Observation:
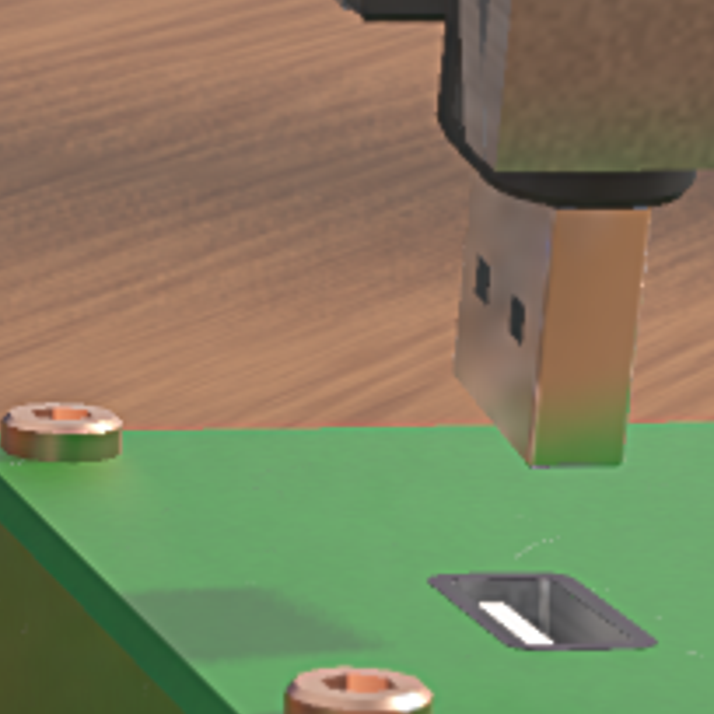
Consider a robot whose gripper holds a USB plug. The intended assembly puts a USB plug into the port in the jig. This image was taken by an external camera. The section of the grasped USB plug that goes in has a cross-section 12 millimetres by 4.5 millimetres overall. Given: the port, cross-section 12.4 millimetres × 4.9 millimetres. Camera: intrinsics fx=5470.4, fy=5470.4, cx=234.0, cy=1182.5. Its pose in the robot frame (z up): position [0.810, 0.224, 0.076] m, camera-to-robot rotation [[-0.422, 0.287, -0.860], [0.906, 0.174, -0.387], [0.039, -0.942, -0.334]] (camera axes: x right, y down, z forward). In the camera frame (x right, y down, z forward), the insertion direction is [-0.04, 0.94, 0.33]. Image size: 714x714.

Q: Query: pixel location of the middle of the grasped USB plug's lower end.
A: (536, 421)

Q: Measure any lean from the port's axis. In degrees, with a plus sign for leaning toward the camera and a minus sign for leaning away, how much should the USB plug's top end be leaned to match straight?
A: -8°

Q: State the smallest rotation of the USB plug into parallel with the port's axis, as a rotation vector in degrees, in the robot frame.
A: [5, -7, 0]

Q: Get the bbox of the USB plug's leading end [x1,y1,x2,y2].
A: [450, 375, 625, 470]

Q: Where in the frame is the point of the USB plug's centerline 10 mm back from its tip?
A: (558, 205)

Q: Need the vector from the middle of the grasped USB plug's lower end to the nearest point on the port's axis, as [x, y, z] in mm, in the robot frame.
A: [0.2, 0.8, 0.0]

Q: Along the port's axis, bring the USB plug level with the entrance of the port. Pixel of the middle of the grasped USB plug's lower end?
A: (525, 607)

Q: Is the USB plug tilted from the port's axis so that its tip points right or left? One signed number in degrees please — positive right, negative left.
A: -2

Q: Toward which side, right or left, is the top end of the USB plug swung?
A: right

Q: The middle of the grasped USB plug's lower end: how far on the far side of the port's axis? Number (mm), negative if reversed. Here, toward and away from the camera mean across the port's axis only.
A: 0.5

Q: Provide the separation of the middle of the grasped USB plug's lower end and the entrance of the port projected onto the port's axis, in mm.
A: 8.5 mm

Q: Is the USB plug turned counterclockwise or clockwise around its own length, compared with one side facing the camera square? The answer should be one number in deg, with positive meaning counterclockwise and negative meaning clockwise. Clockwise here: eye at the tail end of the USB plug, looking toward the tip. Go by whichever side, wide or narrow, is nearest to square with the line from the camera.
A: 19
